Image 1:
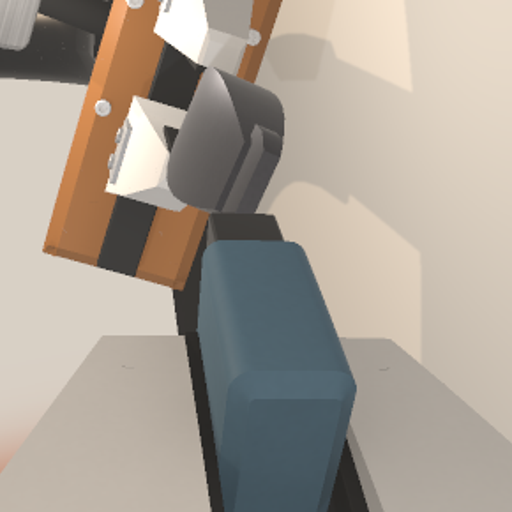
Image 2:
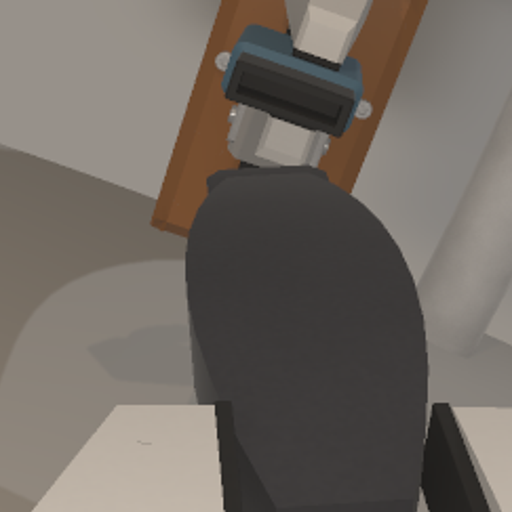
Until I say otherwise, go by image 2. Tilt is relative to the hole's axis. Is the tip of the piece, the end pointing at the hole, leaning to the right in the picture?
No

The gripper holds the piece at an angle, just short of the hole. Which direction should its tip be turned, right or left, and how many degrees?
Right, 9.4 degrees

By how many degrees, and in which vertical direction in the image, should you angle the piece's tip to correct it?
3.8° down

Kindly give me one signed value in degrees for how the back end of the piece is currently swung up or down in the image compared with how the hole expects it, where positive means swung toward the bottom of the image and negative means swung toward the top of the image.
+3.8°

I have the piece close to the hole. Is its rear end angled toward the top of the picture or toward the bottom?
Bottom

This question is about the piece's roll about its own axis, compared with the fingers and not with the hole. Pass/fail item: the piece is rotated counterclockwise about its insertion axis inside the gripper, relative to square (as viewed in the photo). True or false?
True

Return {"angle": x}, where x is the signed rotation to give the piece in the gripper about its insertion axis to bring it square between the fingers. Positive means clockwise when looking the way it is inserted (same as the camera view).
{"angle": 4.8}

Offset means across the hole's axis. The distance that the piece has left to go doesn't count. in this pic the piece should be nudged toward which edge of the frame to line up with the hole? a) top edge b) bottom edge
a

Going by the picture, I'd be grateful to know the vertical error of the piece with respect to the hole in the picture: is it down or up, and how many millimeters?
Down, 5.5 mm

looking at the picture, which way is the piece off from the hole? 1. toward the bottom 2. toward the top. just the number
1

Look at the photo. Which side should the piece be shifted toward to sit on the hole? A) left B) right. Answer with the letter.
B

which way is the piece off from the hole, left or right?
left

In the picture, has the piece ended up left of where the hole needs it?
Yes

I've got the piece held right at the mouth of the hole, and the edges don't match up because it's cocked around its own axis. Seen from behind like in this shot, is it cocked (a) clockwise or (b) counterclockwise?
b

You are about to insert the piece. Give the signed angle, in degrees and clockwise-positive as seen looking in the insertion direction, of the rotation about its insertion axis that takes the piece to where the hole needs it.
+20.7°
